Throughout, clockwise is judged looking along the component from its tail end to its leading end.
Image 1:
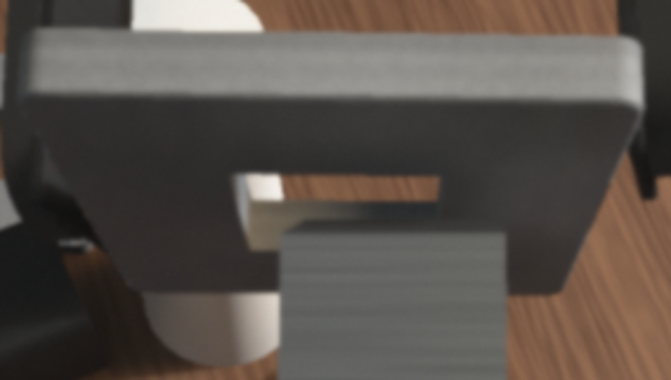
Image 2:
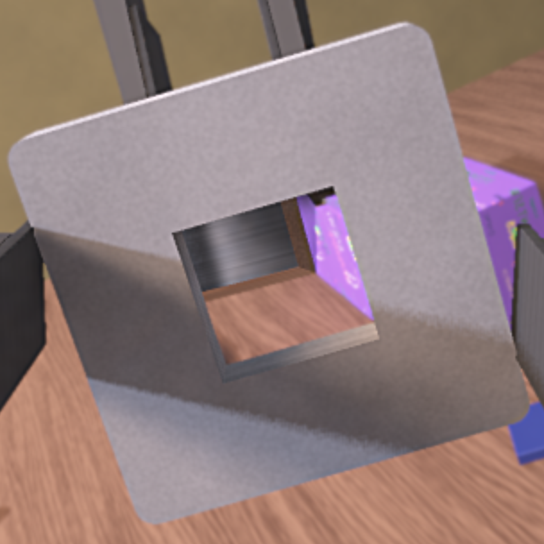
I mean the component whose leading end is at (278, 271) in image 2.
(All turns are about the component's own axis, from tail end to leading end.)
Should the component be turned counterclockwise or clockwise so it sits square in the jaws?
Clockwise
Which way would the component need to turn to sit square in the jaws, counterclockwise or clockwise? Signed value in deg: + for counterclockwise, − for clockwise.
-17
